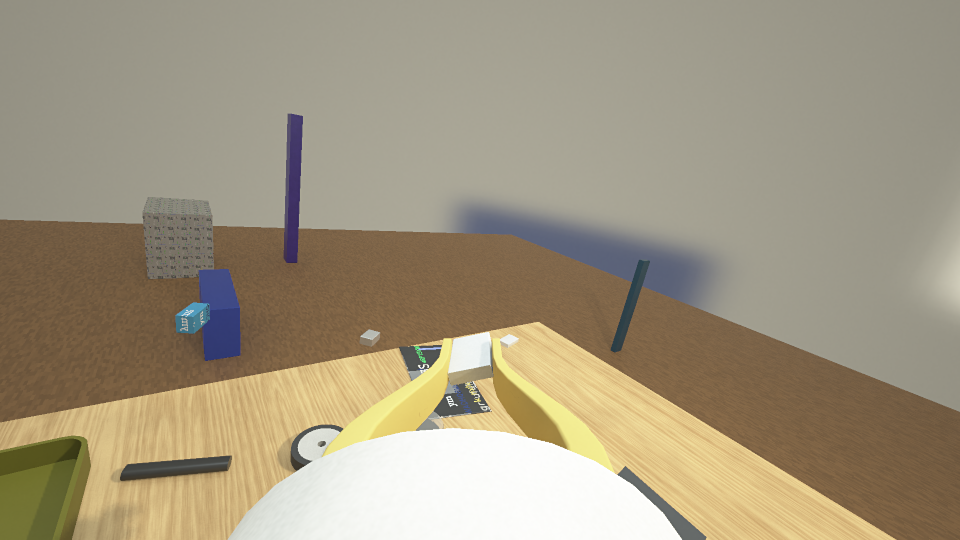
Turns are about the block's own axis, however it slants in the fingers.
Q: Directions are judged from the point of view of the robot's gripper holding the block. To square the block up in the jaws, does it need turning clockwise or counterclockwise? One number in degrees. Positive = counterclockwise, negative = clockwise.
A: -12.7
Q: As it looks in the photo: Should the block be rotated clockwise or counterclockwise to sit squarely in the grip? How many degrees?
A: Clockwise, 12.7 degrees
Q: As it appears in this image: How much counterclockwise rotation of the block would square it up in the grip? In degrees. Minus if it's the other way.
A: -12.7
